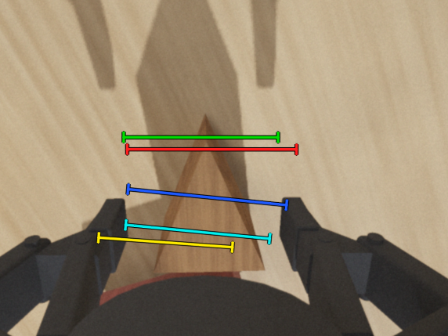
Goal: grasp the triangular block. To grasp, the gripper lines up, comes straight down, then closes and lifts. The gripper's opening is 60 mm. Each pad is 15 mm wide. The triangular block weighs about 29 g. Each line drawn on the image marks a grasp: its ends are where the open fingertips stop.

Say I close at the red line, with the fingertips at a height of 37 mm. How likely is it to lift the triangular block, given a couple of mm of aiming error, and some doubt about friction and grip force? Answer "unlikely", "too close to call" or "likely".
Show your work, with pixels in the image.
Open fingertips: (127, 149) and (296, 149)
Way in: clear.
The fingers overlap it by 6 mm from their tips.
Width at the pads: 9 mm
Once gripped, the pads press on it about 20° from head-on.
Weight: about 29 g
Center of mass: (207, 204), 28 mm horizontally from the middle of where it's gripped
The pads can hold that.
Answer: likely
